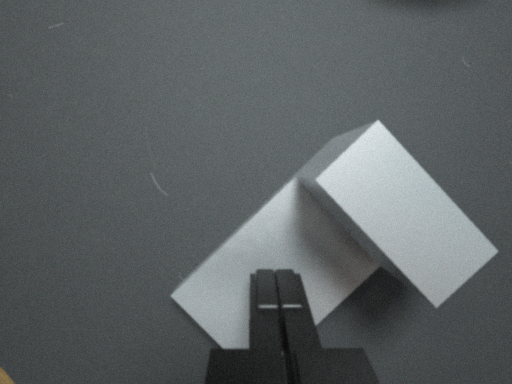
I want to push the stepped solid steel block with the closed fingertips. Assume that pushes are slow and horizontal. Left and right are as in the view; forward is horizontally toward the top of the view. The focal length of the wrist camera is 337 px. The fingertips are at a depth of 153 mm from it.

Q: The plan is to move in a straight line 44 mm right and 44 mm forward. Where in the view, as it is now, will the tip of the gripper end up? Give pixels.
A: (373, 191)

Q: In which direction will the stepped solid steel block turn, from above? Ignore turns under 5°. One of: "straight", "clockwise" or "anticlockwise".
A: straight

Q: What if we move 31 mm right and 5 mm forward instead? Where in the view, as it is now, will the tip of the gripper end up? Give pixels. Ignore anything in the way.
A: (342, 277)

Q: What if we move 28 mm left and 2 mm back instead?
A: (211, 291)

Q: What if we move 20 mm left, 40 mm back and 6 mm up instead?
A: (230, 382)
